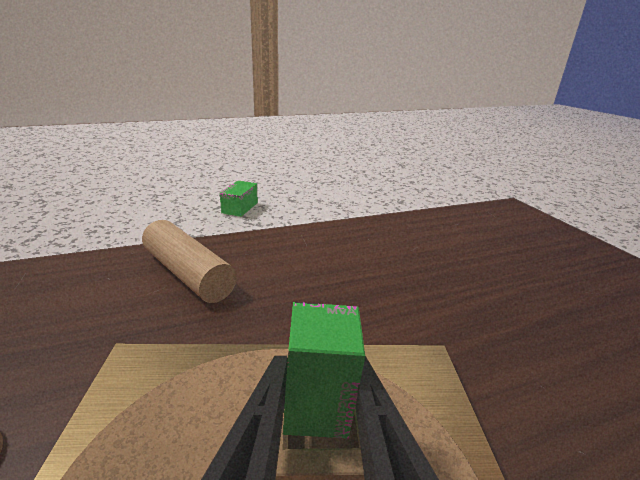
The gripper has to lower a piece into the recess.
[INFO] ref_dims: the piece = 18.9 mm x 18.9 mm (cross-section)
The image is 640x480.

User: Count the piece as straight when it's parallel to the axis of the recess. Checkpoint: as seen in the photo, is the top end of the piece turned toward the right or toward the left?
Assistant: right
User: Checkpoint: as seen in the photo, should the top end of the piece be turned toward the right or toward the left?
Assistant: left
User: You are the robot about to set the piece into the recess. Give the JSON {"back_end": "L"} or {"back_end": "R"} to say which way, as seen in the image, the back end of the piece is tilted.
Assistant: {"back_end": "R"}
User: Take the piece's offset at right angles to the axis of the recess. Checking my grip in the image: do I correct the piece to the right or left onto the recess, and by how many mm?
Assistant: Right, 2.0 mm
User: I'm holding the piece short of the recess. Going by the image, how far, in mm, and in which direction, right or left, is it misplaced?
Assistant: 2.0 mm, left
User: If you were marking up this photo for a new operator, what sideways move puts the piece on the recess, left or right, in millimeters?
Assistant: Right, 2.0 mm
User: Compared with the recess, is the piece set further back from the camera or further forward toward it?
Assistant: Further back
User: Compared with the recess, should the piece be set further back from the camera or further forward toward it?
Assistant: Further forward
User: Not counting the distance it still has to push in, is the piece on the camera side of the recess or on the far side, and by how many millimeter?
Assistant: On the far side, 1.0 mm.
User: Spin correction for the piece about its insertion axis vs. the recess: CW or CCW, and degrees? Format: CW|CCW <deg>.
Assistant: CCW 2
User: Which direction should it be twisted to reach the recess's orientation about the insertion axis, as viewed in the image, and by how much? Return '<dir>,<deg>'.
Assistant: counterclockwise,2
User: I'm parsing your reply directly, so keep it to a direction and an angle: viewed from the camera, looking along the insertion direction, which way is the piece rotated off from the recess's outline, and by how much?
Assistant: clockwise 2°
